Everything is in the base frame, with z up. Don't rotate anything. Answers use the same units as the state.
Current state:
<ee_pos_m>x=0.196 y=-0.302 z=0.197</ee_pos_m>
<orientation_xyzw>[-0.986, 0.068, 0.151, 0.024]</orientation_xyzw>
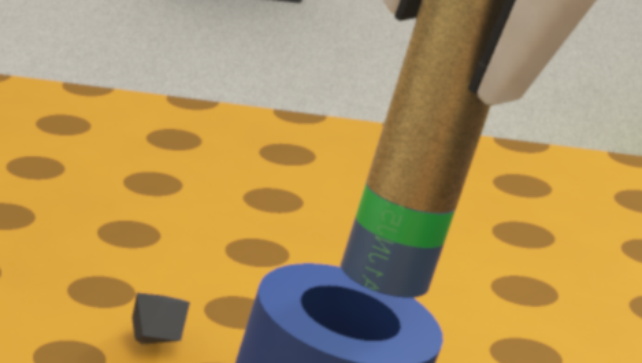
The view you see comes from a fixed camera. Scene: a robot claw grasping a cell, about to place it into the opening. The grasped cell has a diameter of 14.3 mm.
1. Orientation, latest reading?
[-0.986, 0.068, 0.151, 0.024]
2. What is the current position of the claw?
x=0.196 y=-0.302 z=0.197
